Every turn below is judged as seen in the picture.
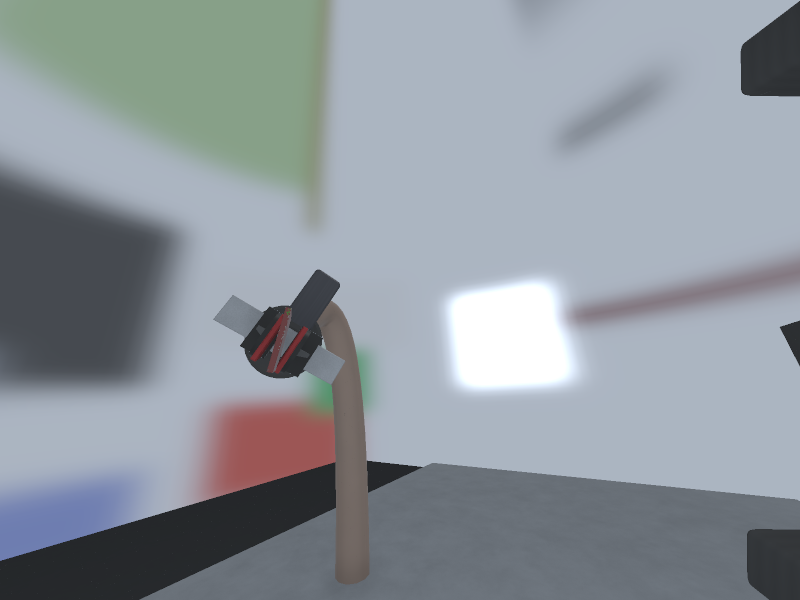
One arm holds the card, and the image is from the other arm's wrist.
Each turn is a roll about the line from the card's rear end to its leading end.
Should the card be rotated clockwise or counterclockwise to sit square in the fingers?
Clockwise
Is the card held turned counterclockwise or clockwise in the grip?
Counterclockwise
